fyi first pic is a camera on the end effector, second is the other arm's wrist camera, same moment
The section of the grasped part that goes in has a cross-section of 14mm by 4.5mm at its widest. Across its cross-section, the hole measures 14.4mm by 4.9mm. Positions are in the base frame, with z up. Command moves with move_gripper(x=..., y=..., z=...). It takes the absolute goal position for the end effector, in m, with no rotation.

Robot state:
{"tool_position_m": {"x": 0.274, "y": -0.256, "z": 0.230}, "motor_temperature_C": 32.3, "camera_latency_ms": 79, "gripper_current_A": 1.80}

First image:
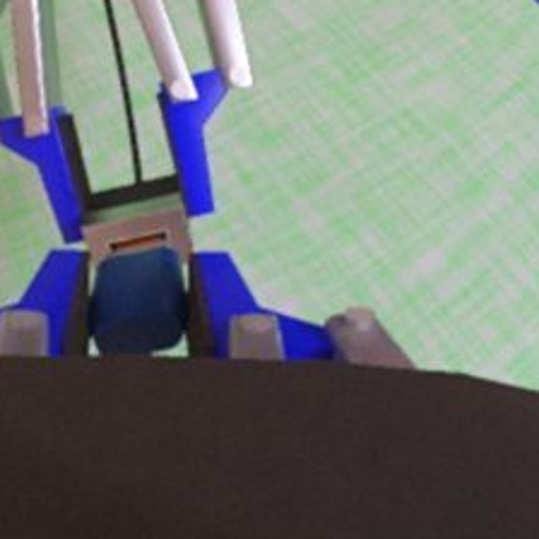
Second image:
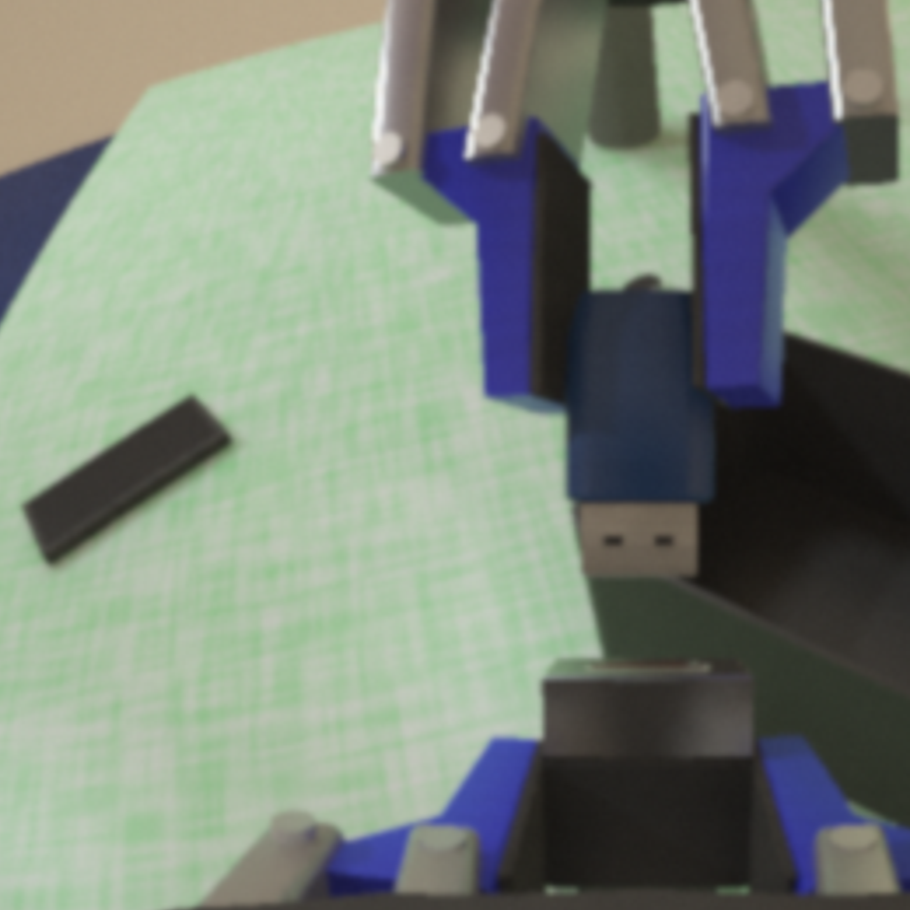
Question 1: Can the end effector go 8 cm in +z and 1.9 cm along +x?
move_gripper(x=0.293, y=-0.256, z=0.310)
